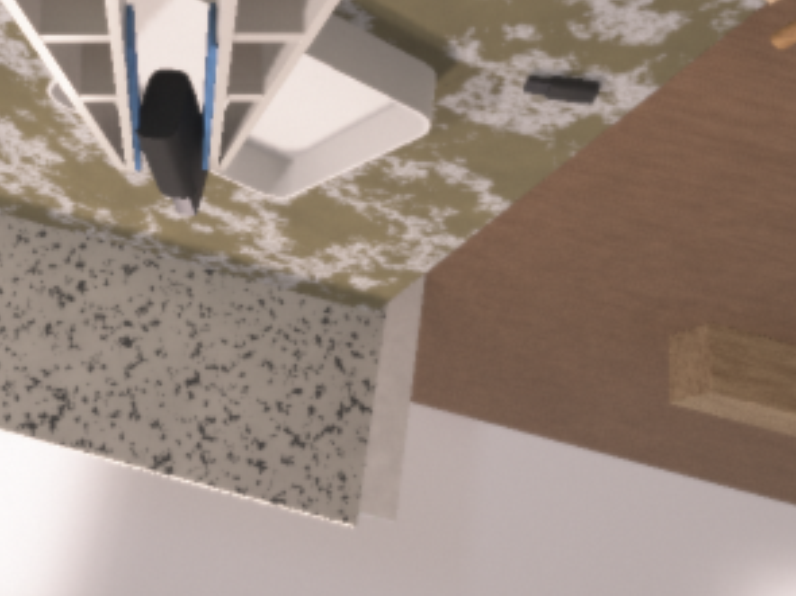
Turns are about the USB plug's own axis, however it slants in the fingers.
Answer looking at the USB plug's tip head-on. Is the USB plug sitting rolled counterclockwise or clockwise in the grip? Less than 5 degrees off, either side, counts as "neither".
Counterclockwise
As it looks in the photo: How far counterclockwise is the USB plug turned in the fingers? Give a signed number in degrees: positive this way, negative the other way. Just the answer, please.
-14
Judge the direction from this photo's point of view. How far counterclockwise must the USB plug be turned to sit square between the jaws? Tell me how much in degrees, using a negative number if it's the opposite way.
14
